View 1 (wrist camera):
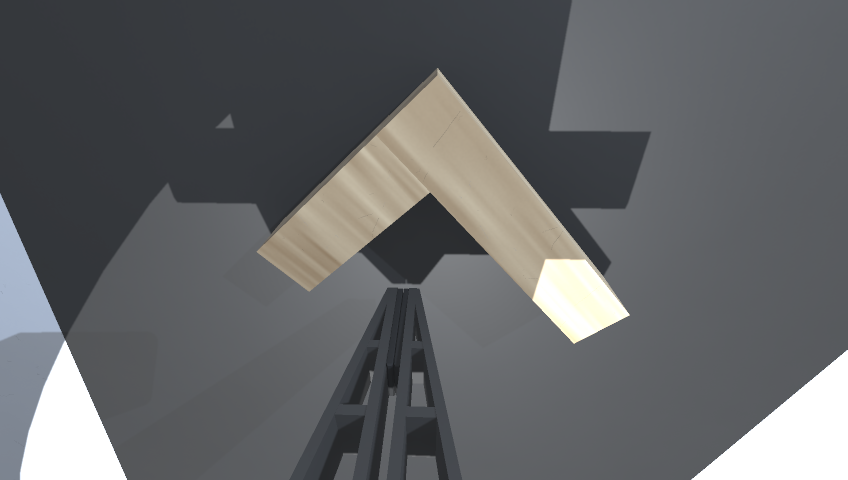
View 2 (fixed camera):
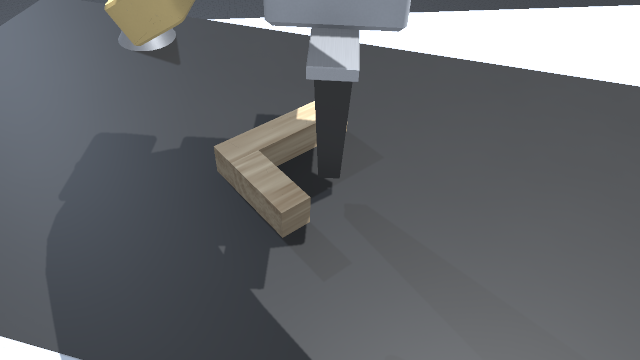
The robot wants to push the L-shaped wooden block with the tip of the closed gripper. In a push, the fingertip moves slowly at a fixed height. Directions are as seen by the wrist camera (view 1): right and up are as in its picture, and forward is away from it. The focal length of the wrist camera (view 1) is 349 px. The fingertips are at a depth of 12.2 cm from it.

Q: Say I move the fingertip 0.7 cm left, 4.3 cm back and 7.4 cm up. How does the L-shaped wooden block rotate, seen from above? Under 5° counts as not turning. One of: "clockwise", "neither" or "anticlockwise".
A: clockwise
